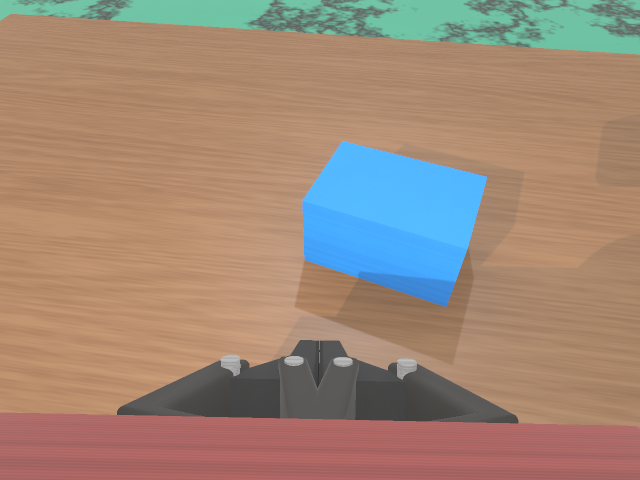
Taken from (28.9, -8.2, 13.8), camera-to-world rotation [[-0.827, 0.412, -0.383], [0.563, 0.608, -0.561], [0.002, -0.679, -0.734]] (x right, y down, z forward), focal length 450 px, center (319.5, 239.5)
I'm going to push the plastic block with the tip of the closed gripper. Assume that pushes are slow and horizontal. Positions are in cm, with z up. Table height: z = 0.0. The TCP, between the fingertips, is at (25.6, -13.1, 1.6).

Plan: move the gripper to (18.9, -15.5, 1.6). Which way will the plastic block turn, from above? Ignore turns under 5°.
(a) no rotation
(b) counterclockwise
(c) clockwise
b

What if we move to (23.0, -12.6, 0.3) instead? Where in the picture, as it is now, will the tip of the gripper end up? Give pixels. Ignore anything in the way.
(394, 363)

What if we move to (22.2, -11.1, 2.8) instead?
(464, 347)

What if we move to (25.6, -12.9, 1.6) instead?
(322, 380)
